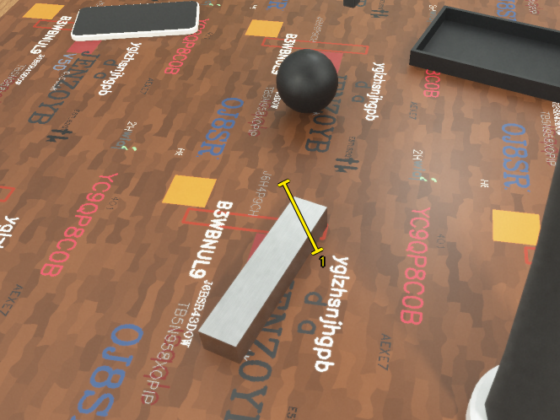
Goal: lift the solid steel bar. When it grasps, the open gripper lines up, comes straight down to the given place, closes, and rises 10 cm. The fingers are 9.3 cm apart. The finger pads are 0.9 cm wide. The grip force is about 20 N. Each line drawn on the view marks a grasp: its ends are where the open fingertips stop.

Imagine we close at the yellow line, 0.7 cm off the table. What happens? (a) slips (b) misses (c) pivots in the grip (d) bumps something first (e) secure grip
a
